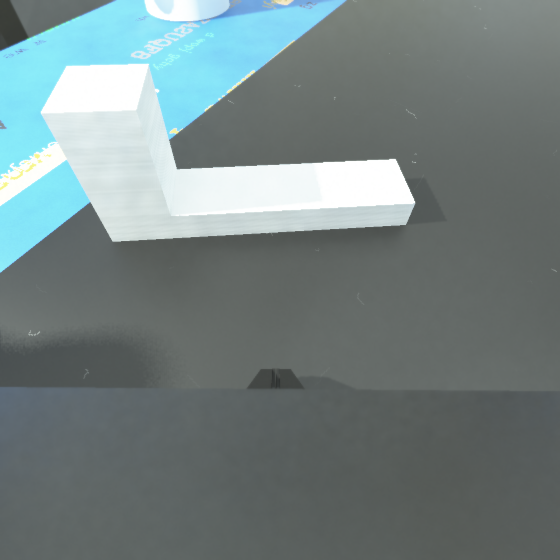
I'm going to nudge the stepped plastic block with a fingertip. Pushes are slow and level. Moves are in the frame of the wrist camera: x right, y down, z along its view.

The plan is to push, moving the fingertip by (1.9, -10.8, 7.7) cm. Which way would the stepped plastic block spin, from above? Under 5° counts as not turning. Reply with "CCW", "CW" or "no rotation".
CCW

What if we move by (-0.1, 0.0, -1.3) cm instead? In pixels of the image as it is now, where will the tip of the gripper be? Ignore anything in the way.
(272, 385)
